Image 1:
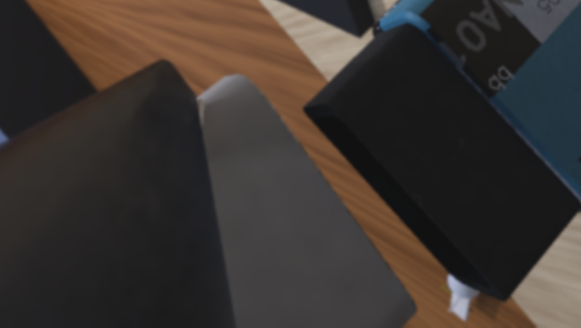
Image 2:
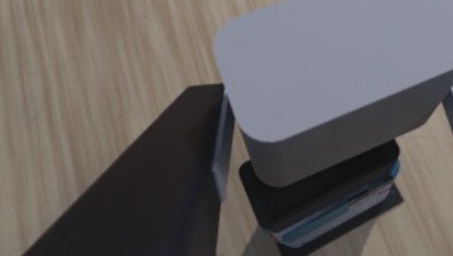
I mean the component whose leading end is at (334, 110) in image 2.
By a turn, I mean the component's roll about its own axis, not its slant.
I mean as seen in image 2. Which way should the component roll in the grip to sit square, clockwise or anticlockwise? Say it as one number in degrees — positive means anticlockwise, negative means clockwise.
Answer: -19
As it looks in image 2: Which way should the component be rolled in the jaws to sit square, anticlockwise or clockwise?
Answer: Clockwise
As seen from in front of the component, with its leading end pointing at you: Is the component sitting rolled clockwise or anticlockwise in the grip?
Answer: Clockwise
